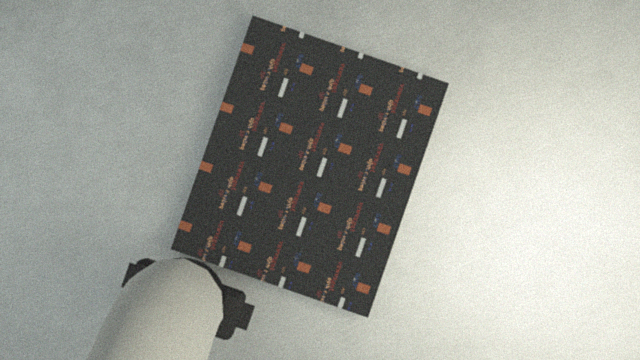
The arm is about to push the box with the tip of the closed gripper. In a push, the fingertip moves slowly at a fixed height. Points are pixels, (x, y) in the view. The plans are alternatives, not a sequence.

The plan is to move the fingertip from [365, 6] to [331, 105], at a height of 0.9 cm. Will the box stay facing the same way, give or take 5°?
Yes.

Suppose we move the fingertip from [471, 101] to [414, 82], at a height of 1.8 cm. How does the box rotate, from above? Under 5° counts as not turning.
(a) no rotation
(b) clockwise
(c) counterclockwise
c

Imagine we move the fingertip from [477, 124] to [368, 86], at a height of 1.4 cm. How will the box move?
It slides, and turns counterclockwise by about 20° (seen from above).

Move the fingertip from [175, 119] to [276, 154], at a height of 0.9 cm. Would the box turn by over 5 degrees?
No

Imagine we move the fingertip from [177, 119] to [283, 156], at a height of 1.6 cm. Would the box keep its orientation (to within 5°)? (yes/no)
yes

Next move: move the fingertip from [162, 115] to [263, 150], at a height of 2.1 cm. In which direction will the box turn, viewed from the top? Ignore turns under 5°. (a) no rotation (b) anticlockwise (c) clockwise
a

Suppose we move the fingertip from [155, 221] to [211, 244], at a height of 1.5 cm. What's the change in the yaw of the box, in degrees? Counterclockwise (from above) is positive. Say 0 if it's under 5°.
12

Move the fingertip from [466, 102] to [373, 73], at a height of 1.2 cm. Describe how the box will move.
It slides, and turns counterclockwise by about 20° (seen from above).

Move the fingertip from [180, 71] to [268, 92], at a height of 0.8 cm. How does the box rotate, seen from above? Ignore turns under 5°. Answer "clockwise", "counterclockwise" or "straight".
clockwise

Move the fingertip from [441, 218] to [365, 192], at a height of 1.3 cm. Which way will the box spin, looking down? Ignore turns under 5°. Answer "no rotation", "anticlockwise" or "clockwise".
no rotation

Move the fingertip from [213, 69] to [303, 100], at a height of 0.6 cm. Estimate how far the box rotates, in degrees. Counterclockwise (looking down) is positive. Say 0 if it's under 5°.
-20

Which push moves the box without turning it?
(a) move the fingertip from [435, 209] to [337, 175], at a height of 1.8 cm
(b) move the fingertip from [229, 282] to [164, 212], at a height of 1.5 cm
(a)

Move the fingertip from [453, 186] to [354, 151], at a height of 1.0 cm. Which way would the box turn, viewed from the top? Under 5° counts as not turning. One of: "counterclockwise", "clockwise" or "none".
counterclockwise
